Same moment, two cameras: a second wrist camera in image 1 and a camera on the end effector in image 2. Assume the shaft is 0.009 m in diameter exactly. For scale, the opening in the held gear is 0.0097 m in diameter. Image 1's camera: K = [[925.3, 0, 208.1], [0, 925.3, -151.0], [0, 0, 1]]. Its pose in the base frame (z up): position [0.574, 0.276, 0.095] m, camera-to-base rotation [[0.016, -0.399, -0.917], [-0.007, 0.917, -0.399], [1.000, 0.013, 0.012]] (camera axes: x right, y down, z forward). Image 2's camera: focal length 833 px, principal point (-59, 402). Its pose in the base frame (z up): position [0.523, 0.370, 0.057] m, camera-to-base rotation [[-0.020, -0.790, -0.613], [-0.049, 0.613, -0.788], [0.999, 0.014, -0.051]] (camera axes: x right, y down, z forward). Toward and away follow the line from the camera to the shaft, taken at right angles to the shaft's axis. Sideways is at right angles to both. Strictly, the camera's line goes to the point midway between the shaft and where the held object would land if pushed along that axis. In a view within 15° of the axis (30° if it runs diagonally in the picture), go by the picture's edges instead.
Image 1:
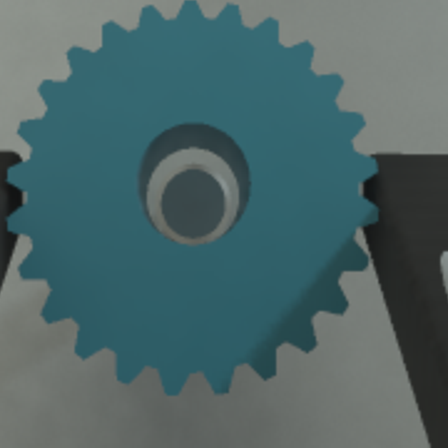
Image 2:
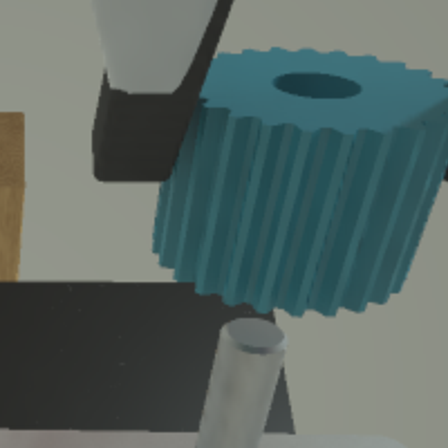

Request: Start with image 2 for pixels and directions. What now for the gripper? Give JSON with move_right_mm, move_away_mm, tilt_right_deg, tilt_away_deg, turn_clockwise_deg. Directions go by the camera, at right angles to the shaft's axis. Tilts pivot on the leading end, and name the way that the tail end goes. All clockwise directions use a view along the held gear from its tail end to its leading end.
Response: {"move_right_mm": 0.1, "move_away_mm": -0.1, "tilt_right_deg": 0, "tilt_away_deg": 0, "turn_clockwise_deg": 0}
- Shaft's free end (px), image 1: (193, 203)
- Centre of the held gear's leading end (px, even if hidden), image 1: (193, 196)
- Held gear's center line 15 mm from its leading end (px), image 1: (193, 187)
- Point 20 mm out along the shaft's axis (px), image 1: (193, 193)
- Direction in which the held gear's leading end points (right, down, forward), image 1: [-0.02, 0.40, 0.92]
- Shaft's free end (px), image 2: (255, 332)
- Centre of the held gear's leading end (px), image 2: (274, 253)
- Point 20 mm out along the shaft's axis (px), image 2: (289, 196)
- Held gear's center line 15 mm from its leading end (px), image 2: (302, 140)
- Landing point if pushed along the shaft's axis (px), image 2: (254, 331)
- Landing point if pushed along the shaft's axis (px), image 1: (192, 202)
